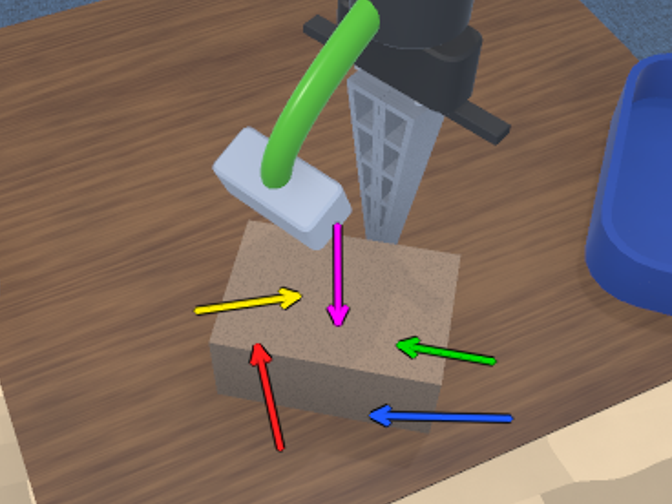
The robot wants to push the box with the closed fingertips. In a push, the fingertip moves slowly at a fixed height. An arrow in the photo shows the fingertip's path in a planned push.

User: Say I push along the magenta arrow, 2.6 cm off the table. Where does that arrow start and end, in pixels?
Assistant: From [337, 226] to [338, 322]

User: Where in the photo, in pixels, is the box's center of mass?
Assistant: [337, 325]

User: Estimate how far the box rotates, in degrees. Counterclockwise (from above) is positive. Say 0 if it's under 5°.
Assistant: 0
